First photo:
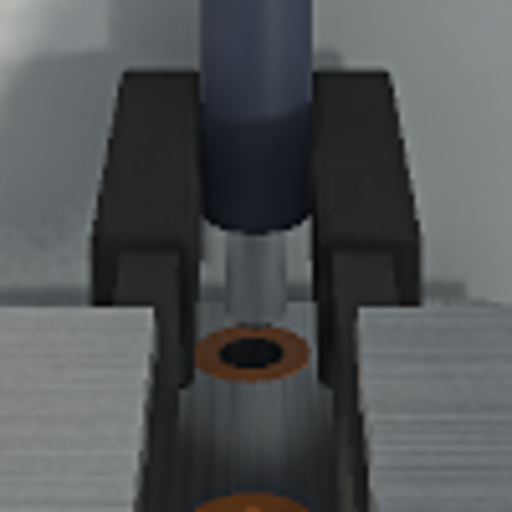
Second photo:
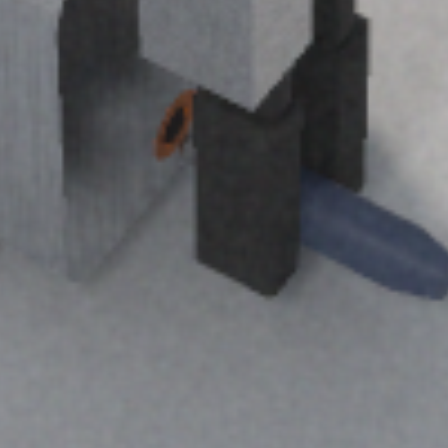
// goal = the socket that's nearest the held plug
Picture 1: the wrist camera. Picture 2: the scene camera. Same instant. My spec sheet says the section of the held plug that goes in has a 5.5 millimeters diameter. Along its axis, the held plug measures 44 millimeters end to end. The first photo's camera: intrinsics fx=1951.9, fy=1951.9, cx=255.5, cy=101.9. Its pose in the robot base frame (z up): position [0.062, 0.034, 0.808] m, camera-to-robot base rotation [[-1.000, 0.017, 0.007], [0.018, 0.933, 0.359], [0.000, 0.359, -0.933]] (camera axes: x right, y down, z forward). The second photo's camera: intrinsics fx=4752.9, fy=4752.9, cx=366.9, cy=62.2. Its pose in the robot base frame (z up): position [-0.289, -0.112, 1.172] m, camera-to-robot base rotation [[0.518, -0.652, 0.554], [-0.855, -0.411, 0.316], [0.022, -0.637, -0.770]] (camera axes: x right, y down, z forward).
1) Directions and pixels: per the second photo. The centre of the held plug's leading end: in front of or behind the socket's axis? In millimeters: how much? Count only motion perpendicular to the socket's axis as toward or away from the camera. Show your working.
The second photo: tip at [185, 145], socket at [175, 124]
The first photo: tip at [255, 319], socket at [251, 353]
Let g be the gap along the axis, d the offset away from the second photo's camera, and s the offset downward in the second photo
s ≈ 1.9 mm
In the second photo it looks 2.6 mm out along the axis: 0.94 g + 0.34 d = 2.6
In the first photo it looks 0.5 mm across the axis (right is positive): -0.55 d + 0.84 s = 0.5
Solving: g = 2.0 mm, d = 2.0 mm
=> Behind, 2.0 mm

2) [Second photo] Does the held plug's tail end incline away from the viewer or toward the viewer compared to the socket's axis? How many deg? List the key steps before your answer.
Tip at [185, 145]
30 mm back along its center line: [364, 237]
If it were straight, that would be at [366, 234]
The difference has a component of 0.6 px toward the viewer
At about 2.15 px/mm, that's 0.6 / 2.15 = 0.3 mm
Its tail end leans asin(0.3 / 30) = 1° that way, so its tip points away from the viewer
=> Toward, 1°

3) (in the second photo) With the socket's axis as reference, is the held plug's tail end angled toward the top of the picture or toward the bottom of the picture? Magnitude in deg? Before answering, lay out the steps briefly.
Tip at [185, 145]
30 mm back along its center line: [364, 237]
If it were straight, that would be at [366, 234]
The difference has a component of 3.3 px toward the bottom of the picture
At about 7.15 px/mm, that's 3.3 / 7.15 = 0.5 mm
Its tail end leans asin(0.5 / 30) = 1° that way, so its tip points toward the top of the picture
=> Down, 1°
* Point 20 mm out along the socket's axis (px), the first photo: [247, 153]
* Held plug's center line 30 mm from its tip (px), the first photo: [255, 14]
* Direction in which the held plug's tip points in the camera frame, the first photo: [0.00, 0.93, 0.36]
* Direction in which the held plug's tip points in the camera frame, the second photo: [-0.85, -0.42, 0.32]
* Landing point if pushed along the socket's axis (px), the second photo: [173, 139]
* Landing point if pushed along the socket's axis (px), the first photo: [256, 338]

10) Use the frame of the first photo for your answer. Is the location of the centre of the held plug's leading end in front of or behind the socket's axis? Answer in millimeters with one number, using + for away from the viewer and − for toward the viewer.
2.8

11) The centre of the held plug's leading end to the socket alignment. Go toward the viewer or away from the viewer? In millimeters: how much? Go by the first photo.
Toward, 2.8 mm
